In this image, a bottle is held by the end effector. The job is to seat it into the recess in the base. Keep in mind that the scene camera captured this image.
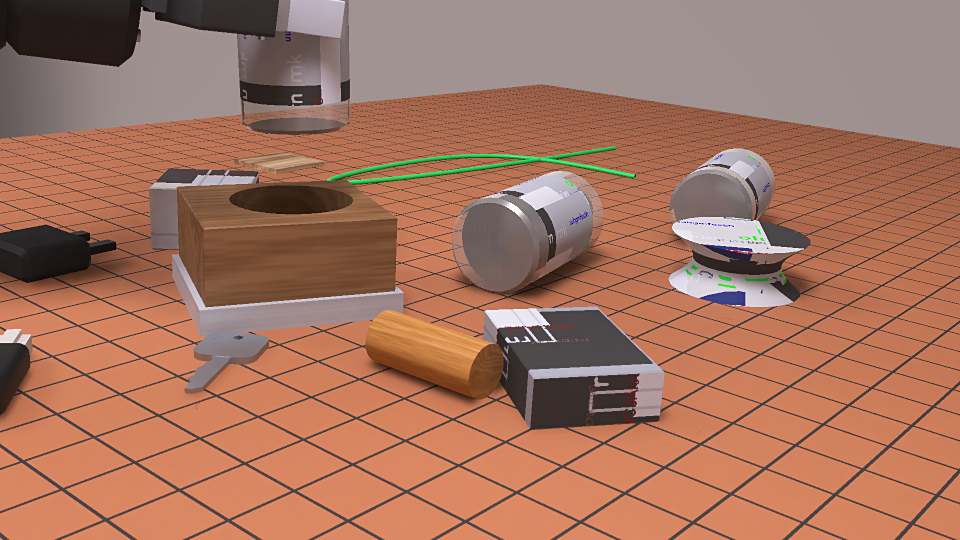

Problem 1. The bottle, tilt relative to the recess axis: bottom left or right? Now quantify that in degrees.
2° right

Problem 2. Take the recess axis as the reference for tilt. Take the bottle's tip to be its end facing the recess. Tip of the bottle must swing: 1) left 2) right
1

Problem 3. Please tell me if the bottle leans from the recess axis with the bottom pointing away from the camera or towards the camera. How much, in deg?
0°

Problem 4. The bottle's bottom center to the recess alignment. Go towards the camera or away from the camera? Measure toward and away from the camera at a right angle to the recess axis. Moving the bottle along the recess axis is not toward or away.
away

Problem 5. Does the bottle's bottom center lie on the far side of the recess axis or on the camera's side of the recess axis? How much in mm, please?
3.5 mm to the camera's side

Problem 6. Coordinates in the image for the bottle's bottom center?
(296, 125)

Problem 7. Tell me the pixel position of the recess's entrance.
(291, 199)

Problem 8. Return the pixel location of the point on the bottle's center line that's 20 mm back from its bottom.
(295, 79)

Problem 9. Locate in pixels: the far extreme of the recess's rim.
(291, 185)

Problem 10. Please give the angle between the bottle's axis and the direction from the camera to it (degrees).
80

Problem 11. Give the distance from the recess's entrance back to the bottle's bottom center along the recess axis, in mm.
33.4

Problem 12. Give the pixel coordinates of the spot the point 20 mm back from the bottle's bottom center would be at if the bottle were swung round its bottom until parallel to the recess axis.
(296, 79)

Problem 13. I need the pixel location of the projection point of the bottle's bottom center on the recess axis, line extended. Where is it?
(291, 124)

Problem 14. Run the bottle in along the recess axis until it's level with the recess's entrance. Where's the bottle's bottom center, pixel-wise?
(296, 200)
